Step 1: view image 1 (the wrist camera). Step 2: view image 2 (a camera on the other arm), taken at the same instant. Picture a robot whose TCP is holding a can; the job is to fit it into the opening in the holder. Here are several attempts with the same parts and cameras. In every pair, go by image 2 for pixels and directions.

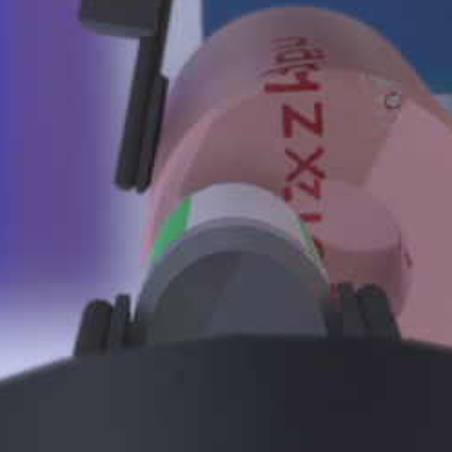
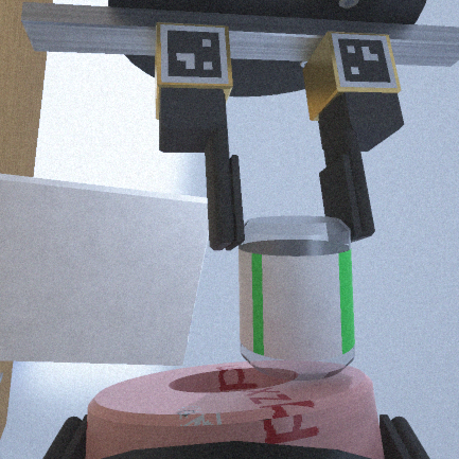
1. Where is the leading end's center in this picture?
(296, 359)
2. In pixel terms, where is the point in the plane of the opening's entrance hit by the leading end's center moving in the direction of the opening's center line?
(298, 373)
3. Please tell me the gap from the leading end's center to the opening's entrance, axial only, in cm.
0.28 cm

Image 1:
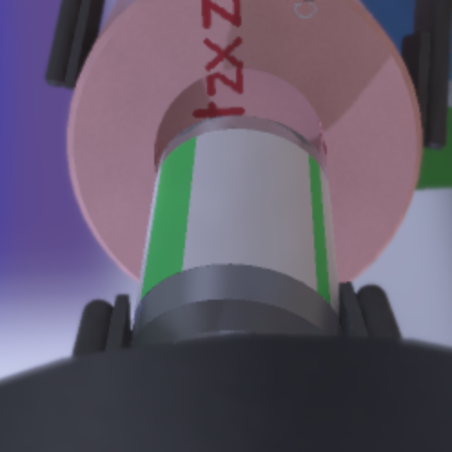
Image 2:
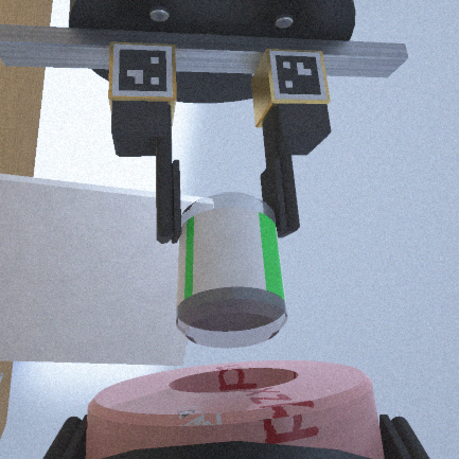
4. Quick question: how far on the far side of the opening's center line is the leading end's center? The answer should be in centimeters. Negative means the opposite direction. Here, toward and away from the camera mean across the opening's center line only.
-0.22
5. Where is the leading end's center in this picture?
(232, 331)
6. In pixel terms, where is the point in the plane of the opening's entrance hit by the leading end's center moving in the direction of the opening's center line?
(235, 380)
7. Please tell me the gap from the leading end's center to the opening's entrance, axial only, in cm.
0.93 cm

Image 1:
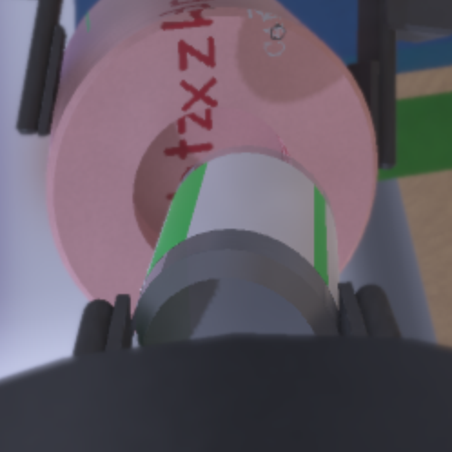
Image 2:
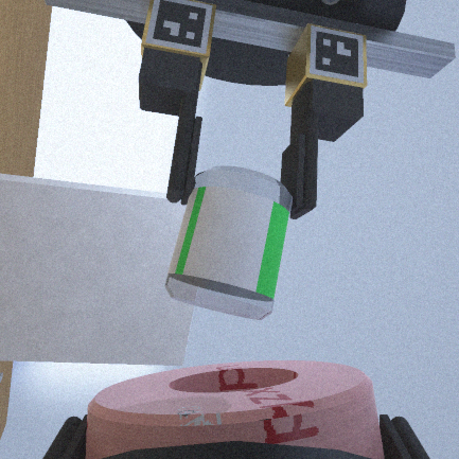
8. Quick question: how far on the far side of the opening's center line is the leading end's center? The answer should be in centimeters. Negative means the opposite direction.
-0.22
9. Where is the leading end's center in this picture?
(215, 309)
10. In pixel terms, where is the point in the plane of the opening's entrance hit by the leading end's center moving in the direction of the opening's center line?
(219, 381)
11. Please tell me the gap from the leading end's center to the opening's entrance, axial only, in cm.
1.41 cm

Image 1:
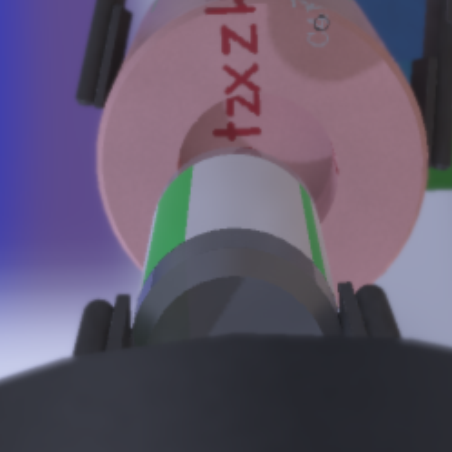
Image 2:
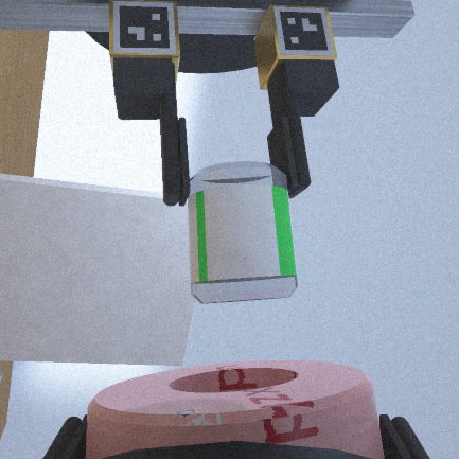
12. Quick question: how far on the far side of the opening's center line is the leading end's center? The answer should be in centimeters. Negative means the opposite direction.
0.05
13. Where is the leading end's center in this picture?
(245, 300)
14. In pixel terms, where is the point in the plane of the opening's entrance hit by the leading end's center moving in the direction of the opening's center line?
(250, 376)
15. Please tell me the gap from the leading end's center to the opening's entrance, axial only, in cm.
1.54 cm

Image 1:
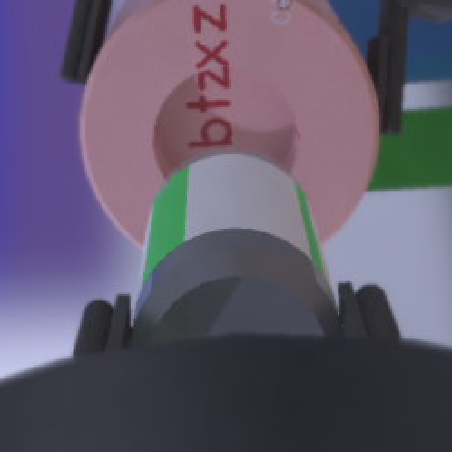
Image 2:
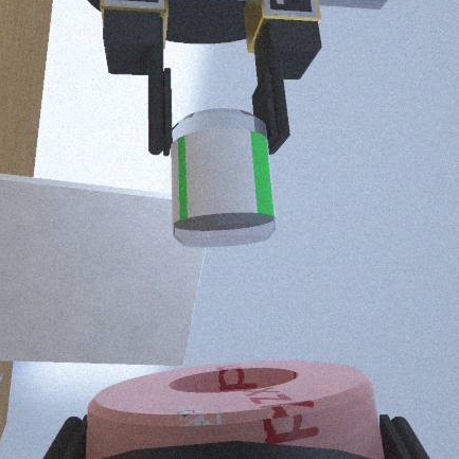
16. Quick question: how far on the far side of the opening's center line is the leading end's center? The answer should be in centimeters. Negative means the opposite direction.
0.00
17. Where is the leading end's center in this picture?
(225, 241)
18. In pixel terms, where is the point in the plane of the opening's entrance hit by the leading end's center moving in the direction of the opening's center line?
(233, 378)
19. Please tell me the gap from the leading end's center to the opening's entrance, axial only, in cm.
2.86 cm
